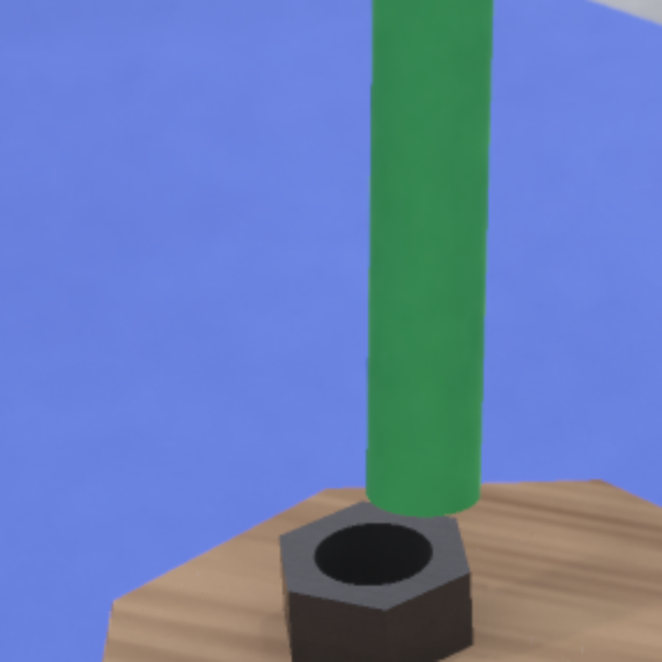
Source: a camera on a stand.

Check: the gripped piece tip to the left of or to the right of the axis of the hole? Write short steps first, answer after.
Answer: Tip at (423, 493), hole at (373, 553)
Gap along the axis ≈ 11.5 mm
Pushed straight in, it lands at (426, 568)
Its miss has a component of 52.4 px right
Scale that way ≈ 7.66 px/mm
Offset = 52.4 / 7.66 = 6.8 mm
So: Right
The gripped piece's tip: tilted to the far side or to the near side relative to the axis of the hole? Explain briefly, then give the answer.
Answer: Tip at (423, 493)
50 mm back along its center line: (430, 120)
If it were straight, that would be at (406, 137)
The difference has a component of 18.9 px to the far side
At about 3.36 px/mm, that's 18.9 / 3.36 = 5.6 mm
Its top leans asin(5.6 / 50) = 6° that way, so its tip points to the near side
So: Near side
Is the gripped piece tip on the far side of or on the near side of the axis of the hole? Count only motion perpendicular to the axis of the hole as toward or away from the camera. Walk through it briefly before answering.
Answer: Tip at (423, 493), hole at (373, 553)
Gap along the axis ≈ 11.5 mm
Pushed straight in, it lands at (426, 568)
Its miss has a component of 17.9 px to the near side
Scale that way ≈ 4.06 px/mm
Offset = 17.9 / 4.06 = 4.4 mm
So: Near side
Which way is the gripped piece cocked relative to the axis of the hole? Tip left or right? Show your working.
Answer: Tip at (423, 493)
50 mm back along its center line: (430, 120)
If it were straight, that would be at (406, 137)
The difference has a component of 25.6 px right
At about 8.22 px/mm, that's 25.6 / 8.22 = 3.1 mm
Its top leans asin(3.1 / 50) = 4° that way, so its tip points left
So: Left
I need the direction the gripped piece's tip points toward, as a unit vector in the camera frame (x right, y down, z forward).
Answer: [-0.02, 0.93, 0.36]
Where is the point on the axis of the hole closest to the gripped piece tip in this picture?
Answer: (369, 478)
